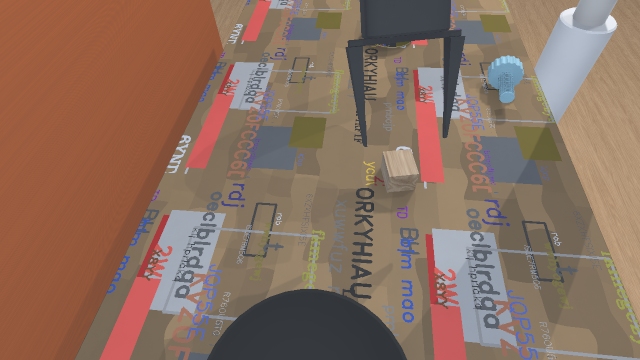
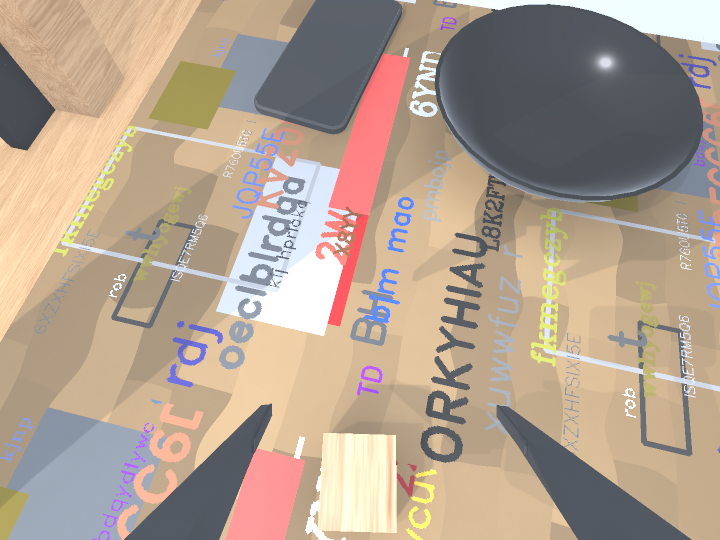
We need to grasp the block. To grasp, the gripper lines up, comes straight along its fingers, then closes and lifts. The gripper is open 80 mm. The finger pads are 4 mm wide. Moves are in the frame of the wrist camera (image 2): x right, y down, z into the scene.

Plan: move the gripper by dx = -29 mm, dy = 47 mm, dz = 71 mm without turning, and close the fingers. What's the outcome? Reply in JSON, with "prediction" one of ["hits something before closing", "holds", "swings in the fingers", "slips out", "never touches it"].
{"prediction": "holds"}
